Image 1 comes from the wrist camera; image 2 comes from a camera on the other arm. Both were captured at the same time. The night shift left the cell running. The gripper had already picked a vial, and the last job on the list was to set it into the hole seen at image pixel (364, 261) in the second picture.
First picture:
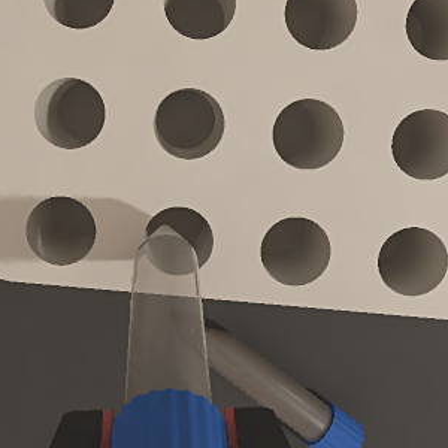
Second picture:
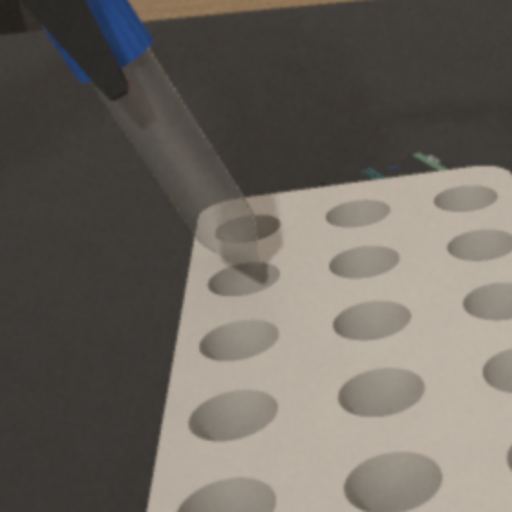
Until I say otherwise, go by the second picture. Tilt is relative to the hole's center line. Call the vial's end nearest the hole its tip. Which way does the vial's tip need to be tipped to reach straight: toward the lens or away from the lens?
Toward the lens, by 2°.
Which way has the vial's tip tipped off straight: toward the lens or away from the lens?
Away from the lens, by 2°.
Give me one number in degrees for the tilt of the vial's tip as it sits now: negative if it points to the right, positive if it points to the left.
-20°
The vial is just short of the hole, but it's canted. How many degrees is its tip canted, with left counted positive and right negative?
-20°
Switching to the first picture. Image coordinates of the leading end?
(164, 231)
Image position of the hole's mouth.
(188, 123)
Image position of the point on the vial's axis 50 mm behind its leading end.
(167, 367)
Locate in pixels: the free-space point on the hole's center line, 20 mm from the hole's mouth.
(191, 127)
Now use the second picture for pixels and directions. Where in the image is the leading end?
(253, 268)
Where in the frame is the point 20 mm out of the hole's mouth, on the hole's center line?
(354, 193)
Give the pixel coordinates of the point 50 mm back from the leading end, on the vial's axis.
(151, 112)
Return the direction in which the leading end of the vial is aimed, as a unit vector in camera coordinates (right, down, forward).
[0.40, 0.77, 0.50]
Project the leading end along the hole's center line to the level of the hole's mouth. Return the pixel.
(254, 270)
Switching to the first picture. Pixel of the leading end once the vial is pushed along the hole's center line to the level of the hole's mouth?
(164, 230)
